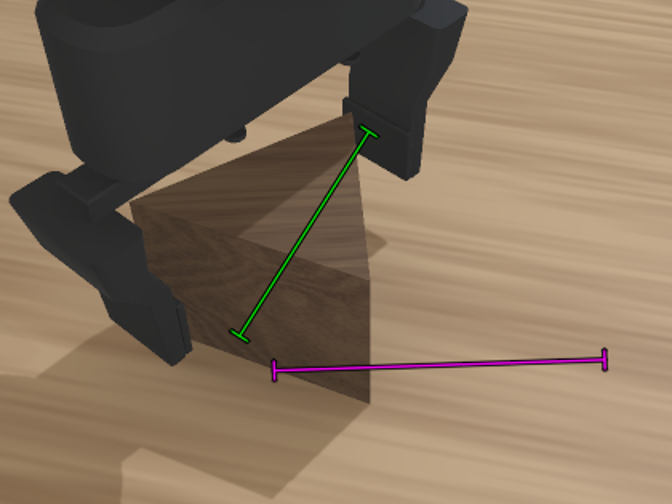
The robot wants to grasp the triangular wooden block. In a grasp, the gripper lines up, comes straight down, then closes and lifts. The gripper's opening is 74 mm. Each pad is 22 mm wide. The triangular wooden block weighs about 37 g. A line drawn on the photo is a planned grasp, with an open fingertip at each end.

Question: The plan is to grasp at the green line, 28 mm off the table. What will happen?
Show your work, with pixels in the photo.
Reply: Open fingertips: (239, 336) and (369, 131)
Way in: clear.
The fingers overlap it by 16 mm from their tips.
Width at the pads: 48 mm
Once gripped, the pads press on it head-on.
Weight: about 37 g
Center of mass: (289, 260), 7 mm horizontally from the middle of where it's gripped
The pads can hold that.
Answer: It's held firmly, and lifts cleanly.
